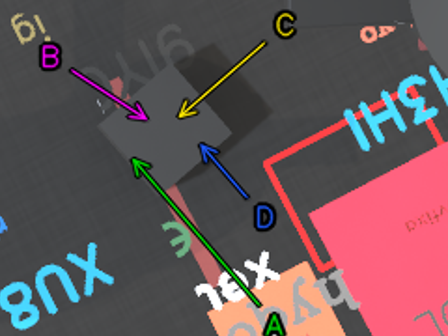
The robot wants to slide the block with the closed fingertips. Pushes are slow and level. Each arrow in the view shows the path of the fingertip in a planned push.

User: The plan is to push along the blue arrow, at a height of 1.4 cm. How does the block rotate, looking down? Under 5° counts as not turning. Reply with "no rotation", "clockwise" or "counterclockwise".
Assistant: counterclockwise
